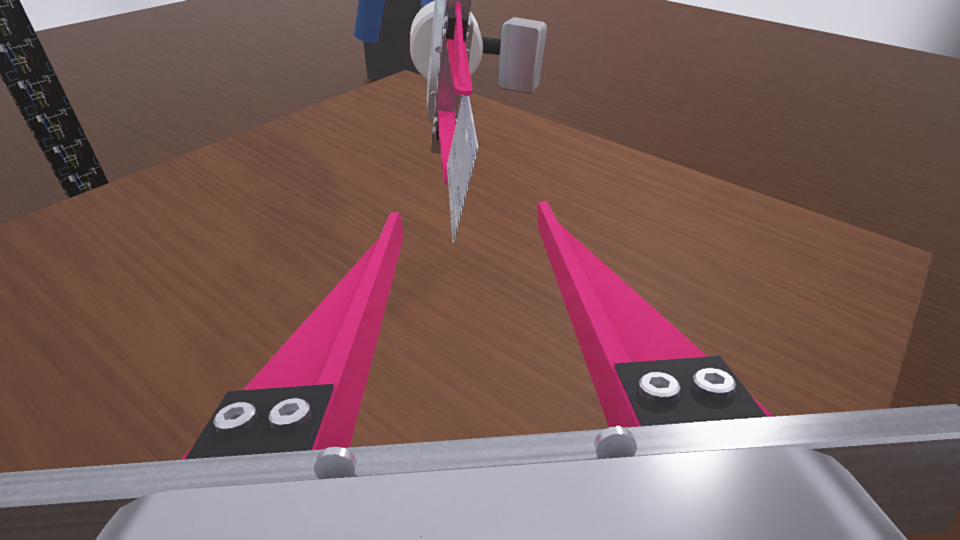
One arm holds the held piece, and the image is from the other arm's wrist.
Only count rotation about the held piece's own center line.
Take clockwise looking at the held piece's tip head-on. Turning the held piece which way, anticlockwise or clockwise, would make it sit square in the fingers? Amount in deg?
Anticlockwise, 5 degrees
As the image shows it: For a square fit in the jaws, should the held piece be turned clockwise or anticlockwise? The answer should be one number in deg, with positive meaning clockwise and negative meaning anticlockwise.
-5
